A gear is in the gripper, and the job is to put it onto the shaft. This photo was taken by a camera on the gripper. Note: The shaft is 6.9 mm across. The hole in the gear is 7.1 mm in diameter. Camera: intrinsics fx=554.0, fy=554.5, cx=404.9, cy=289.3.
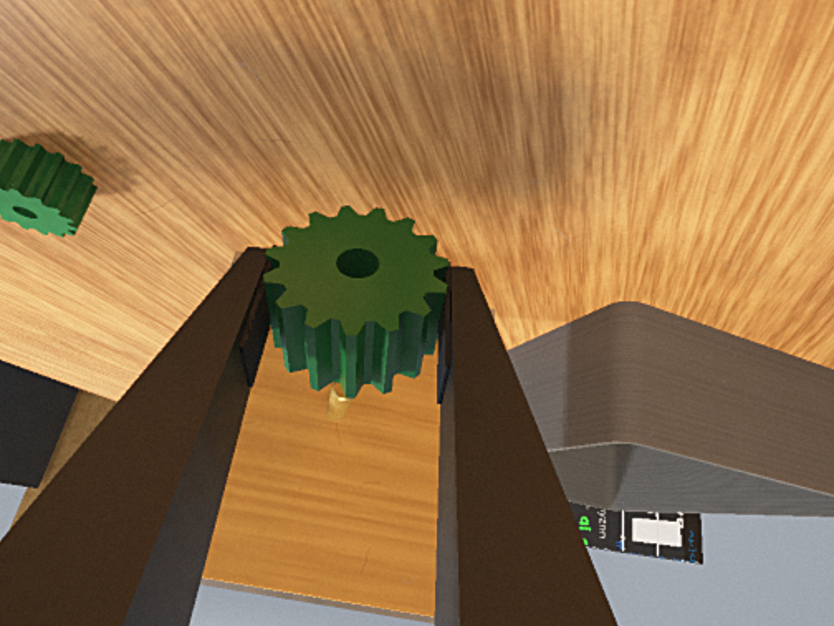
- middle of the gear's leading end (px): (356, 327)
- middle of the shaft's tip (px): (344, 388)
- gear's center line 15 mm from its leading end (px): (357, 270)
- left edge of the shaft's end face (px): (334, 388)
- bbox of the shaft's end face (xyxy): [334, 379, 353, 398]
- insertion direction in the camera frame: [-0.17, 0.38, 0.91]
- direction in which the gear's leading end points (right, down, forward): [-0.08, 0.69, 0.72]
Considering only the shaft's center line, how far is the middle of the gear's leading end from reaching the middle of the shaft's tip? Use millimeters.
Can't tell exactly when looking along the axis: about 56 to 73 mm. A look from the side would help.
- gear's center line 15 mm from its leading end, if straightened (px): (365, 298)
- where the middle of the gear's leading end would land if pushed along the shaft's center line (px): (336, 395)
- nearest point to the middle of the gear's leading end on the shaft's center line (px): (368, 318)
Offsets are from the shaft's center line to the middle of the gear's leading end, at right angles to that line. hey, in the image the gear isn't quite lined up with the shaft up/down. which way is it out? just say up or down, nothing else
down
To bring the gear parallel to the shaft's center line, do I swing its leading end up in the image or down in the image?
up
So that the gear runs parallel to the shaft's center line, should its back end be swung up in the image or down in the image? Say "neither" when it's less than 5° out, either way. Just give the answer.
down
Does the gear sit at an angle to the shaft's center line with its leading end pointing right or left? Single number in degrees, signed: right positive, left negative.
5
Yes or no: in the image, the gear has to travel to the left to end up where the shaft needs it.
No
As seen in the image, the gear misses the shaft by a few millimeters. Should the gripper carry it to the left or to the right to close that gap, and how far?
To the right, 2.2 mm
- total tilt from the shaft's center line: 22°
